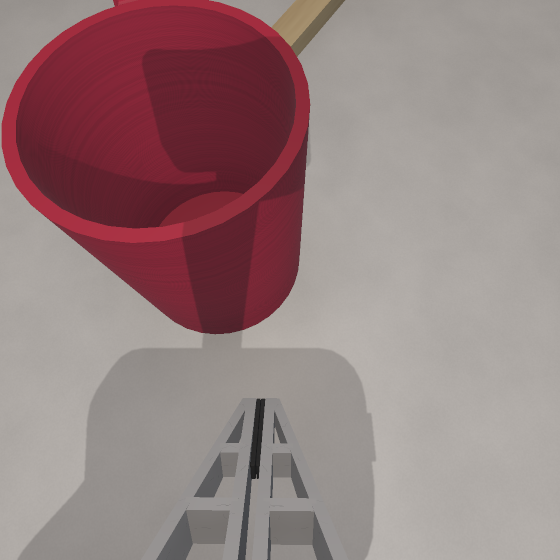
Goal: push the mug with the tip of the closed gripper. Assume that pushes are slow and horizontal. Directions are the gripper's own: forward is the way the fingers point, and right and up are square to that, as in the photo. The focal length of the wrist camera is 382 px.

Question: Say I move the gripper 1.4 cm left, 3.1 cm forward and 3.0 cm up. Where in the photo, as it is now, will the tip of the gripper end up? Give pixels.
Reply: (227, 293)

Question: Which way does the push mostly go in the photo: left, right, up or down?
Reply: up

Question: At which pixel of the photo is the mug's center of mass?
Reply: (199, 200)

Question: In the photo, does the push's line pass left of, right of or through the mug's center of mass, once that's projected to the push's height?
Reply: Through it

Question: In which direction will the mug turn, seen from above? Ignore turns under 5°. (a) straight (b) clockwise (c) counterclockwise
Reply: a

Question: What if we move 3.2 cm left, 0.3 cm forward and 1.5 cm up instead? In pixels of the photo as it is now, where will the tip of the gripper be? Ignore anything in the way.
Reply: (172, 366)

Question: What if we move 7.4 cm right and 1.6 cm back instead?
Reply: (484, 442)

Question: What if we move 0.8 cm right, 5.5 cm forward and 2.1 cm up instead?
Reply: (284, 285)
